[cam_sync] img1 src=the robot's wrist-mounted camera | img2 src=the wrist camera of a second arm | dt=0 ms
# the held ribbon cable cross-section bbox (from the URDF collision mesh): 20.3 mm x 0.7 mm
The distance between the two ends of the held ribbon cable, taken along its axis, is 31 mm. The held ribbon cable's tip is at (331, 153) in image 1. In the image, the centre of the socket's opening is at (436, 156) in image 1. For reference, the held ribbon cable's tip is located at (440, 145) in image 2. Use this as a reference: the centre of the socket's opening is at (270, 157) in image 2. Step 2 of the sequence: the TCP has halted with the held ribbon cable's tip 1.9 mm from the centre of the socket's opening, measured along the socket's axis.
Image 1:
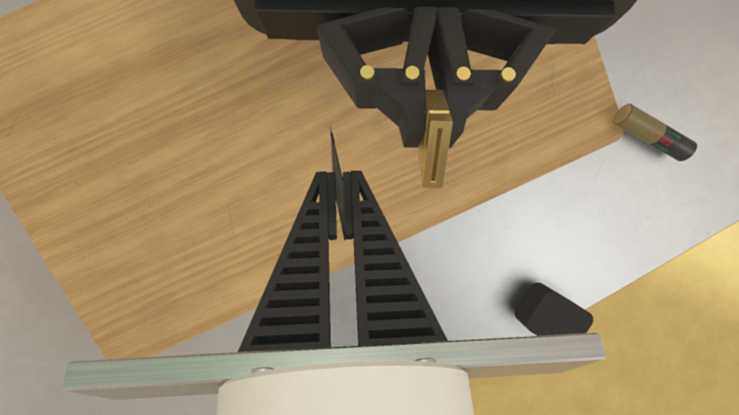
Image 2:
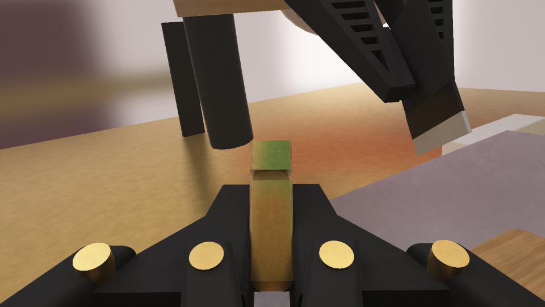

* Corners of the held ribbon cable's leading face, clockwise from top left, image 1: (328, 126), (331, 126), (333, 178), (331, 178)
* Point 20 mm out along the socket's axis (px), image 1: (444, 193)
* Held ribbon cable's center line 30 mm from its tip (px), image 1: (343, 211)
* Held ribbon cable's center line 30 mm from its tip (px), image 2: (400, 17)
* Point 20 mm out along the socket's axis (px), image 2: (270, 69)
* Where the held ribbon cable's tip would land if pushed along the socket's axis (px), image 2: (441, 154)
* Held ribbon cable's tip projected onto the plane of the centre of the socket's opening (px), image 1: (331, 150)

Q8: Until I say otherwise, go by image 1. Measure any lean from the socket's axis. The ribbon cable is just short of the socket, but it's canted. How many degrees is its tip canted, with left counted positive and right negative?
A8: +11°

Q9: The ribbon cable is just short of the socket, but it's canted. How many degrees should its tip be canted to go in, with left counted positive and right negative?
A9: -11°

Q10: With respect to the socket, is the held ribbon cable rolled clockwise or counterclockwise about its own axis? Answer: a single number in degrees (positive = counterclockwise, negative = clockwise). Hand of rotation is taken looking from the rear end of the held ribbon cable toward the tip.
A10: 0

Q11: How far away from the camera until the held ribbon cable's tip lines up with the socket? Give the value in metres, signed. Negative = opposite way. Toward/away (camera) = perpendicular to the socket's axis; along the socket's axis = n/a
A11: 0.0042
